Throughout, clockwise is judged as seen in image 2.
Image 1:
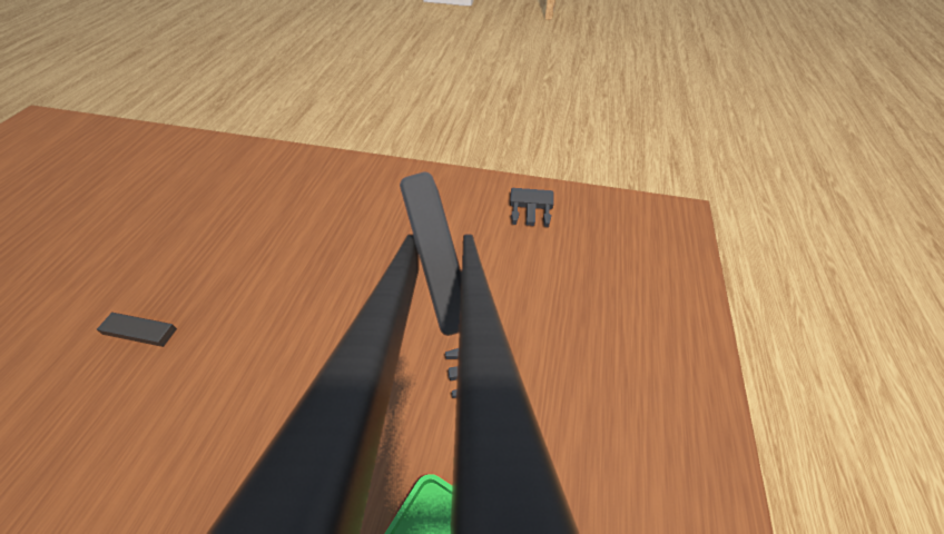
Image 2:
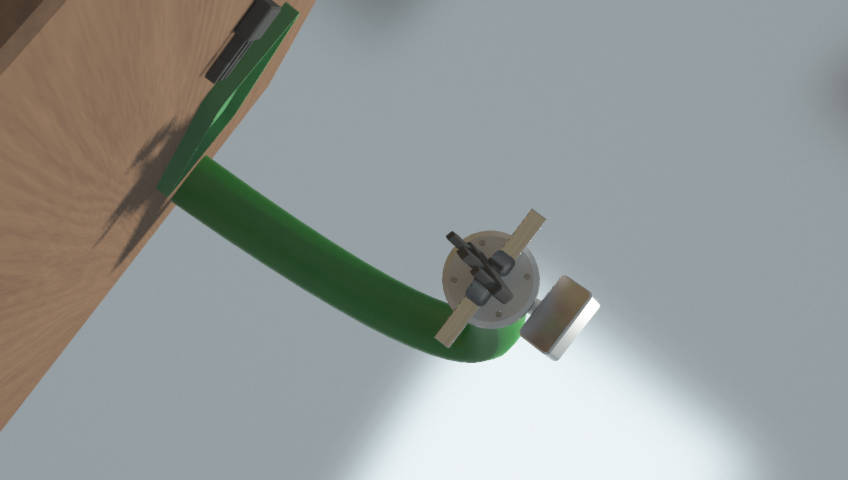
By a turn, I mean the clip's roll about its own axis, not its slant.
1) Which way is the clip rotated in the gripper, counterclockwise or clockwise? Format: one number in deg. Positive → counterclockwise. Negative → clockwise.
-16
